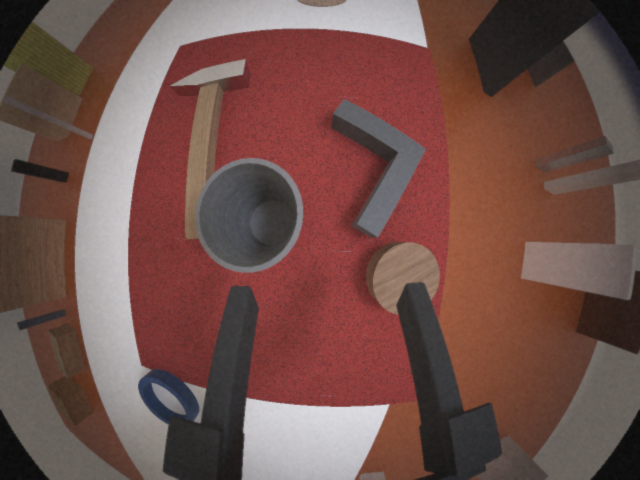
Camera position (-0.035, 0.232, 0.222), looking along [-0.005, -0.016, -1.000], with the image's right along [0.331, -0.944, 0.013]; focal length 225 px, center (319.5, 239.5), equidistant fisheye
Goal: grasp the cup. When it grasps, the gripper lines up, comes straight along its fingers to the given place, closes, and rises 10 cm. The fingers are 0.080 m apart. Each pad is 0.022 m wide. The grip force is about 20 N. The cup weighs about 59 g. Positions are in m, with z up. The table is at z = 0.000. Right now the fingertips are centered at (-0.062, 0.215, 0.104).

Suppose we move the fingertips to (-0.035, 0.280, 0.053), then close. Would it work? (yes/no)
yes

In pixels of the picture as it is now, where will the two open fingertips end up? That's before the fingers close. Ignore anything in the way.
(211, 219) and (308, 216)

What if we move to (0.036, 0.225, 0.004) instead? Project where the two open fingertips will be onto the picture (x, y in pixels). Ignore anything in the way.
(307, 173) and (385, 174)

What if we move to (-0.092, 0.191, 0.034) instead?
(294, 315) and (384, 312)
